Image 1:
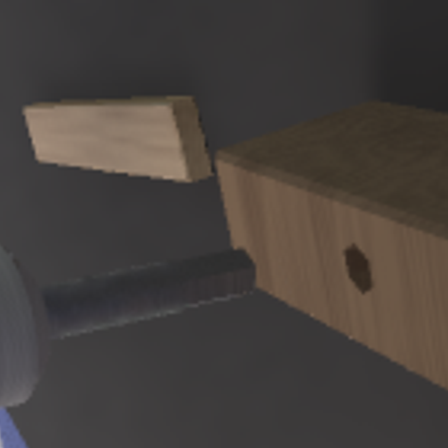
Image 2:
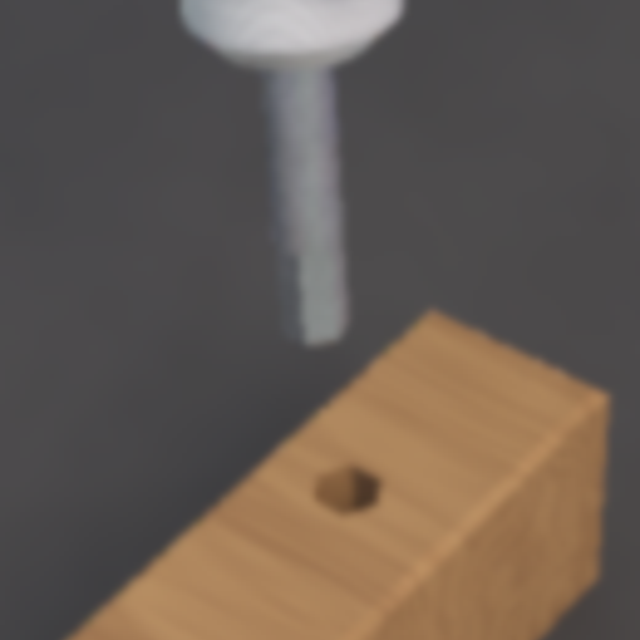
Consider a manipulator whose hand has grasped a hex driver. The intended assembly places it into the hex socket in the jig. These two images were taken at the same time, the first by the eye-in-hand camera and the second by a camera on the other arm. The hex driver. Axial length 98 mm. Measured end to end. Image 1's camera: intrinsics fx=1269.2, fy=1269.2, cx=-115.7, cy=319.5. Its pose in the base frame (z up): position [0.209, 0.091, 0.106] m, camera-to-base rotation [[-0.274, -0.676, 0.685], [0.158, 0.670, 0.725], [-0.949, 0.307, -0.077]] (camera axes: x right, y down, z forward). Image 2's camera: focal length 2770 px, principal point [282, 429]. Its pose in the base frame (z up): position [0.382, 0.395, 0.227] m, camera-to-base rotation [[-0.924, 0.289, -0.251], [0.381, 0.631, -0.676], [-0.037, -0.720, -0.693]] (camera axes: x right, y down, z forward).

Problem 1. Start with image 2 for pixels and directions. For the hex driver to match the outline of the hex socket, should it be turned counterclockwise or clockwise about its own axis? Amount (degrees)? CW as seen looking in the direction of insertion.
8° counterclockwise
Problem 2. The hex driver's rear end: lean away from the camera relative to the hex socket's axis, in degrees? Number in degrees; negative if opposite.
13
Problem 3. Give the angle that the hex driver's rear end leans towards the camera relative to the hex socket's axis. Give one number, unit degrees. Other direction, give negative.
-13
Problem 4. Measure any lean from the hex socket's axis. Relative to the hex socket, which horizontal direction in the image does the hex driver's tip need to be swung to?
Left
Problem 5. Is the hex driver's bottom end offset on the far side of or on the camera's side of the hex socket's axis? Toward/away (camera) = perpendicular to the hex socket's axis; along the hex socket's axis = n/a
far side
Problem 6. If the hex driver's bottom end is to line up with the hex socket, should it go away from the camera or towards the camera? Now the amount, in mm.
5.6 mm towards
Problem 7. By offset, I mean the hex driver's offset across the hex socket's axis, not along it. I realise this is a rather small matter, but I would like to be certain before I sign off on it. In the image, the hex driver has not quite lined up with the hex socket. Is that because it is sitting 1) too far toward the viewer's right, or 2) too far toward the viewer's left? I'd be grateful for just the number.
2
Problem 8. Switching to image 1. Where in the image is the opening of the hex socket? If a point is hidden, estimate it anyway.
[358, 268]
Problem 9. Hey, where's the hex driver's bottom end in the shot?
[244, 271]
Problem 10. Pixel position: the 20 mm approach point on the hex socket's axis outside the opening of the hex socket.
[215, 315]
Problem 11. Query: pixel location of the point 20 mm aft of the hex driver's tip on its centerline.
[102, 301]
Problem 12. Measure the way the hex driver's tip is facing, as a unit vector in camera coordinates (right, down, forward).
[0.94, -0.19, 0.27]
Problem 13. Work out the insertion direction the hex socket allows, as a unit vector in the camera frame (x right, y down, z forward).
[0.95, -0.31, 0.08]
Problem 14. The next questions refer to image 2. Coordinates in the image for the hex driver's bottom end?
[315, 331]
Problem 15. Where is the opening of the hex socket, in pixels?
[347, 490]
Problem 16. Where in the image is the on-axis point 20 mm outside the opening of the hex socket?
[343, 339]
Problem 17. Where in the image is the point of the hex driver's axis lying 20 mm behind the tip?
[302, 142]
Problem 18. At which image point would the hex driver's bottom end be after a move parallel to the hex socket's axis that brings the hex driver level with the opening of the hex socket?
[319, 451]
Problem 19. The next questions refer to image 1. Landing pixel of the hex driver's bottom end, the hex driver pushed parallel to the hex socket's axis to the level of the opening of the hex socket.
[362, 232]
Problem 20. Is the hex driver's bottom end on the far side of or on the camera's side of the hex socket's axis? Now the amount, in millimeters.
4.5 mm to the camera's side
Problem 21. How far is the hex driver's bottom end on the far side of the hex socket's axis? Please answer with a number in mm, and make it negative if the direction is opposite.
-4.5
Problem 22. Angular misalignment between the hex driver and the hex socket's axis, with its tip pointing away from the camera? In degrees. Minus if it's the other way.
12
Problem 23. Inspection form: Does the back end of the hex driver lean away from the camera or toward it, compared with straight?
The back end leans 12° toward the camera.
